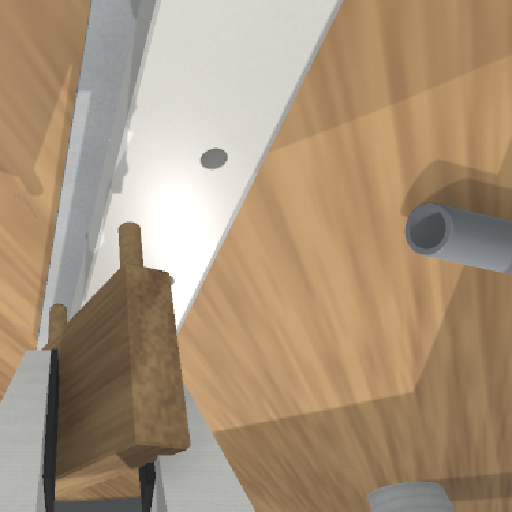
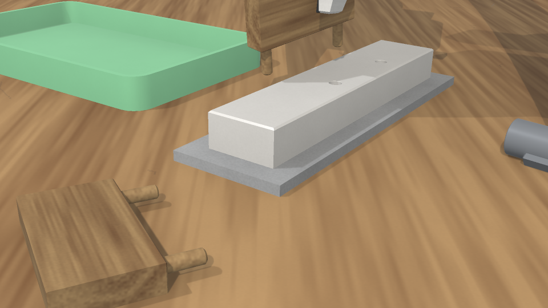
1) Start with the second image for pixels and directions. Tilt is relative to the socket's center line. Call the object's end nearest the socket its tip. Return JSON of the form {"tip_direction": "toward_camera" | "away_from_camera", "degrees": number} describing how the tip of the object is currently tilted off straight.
{"tip_direction": "away_from_camera", "degrees": 8}
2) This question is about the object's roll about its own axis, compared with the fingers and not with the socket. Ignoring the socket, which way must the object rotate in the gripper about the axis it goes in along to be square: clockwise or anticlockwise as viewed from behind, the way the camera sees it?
anticlockwise
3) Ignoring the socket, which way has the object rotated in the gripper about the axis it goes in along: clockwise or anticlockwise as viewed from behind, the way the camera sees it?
clockwise
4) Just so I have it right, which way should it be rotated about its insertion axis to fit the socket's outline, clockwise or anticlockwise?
Anticlockwise
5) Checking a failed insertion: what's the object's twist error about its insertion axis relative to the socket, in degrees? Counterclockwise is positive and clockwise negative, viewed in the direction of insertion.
-15°
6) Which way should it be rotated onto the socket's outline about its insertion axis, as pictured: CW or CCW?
CCW
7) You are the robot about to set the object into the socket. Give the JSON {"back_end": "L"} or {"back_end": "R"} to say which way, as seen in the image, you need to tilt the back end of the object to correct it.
{"back_end": "R"}
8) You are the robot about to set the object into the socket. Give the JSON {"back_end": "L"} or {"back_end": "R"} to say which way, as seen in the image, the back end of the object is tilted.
{"back_end": "L"}
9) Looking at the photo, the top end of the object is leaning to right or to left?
left
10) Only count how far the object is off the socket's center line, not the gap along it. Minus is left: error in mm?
-23.5 mm
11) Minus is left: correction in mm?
23.5 mm
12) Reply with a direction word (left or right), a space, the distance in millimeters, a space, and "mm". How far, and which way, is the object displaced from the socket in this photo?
left 23.5 mm
